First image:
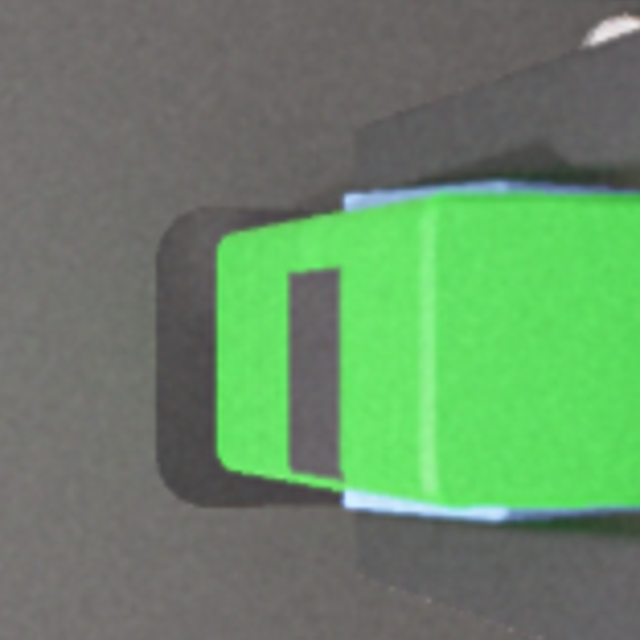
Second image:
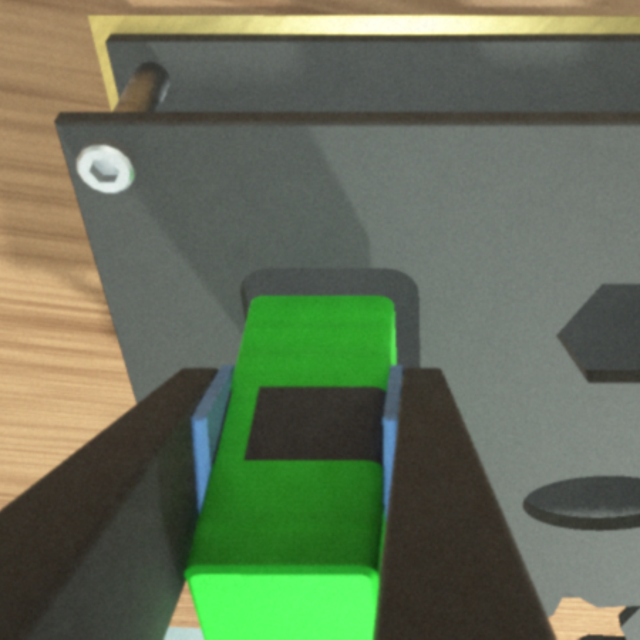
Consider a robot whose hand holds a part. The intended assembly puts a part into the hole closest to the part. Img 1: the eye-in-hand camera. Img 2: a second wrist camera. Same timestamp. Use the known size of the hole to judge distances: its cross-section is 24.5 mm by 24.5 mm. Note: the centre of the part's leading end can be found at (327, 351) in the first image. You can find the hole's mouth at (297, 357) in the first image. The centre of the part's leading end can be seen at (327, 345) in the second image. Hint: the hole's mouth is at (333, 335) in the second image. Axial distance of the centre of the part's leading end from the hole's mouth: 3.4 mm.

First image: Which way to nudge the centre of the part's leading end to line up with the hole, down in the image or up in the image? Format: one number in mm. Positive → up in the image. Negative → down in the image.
-1
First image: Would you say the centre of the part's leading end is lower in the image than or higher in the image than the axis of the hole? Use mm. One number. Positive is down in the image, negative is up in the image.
-1
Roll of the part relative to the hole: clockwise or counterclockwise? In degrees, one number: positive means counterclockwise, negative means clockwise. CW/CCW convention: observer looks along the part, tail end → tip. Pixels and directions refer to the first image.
0.0
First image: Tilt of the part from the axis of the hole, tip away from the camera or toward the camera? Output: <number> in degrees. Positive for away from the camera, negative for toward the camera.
+0.1
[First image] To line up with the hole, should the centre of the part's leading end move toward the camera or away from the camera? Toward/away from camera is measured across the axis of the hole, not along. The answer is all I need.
toward
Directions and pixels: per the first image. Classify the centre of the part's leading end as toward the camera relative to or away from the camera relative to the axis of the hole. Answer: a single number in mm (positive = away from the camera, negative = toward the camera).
+1
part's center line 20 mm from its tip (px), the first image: (426, 351)
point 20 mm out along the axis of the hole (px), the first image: (391, 358)
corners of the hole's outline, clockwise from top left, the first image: (155, 207), (435, 211), (435, 503), (155, 508)
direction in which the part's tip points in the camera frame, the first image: [-0.21, 0.00, 0.98]
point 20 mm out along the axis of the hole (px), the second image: (319, 444)
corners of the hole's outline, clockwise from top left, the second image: (235, 268), (418, 268), (420, 395), (257, 395)
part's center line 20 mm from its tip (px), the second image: (311, 458)
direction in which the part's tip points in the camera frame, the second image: [0.00, -0.62, 0.78]
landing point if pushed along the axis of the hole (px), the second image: (329, 328)
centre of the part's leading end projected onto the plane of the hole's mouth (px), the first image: (312, 351)
